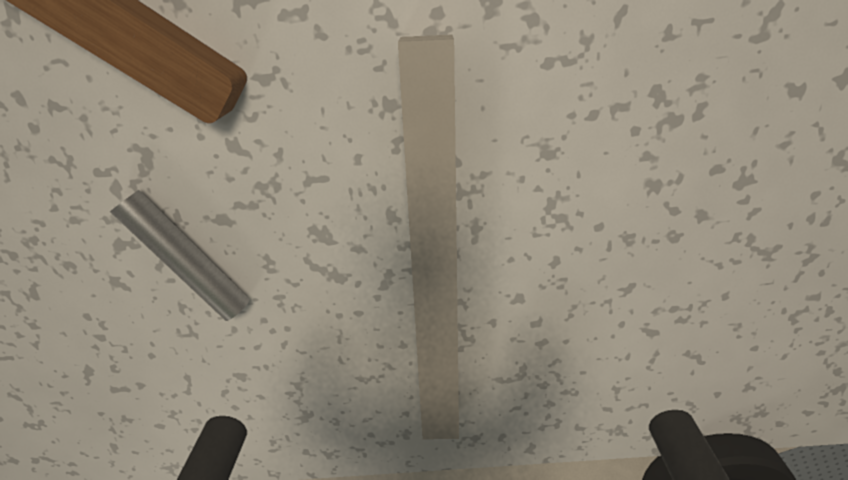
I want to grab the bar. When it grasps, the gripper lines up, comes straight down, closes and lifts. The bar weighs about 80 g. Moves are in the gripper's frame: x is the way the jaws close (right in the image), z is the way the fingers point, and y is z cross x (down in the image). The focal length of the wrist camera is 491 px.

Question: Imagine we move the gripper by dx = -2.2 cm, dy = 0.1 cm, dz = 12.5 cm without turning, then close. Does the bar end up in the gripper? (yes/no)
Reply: yes
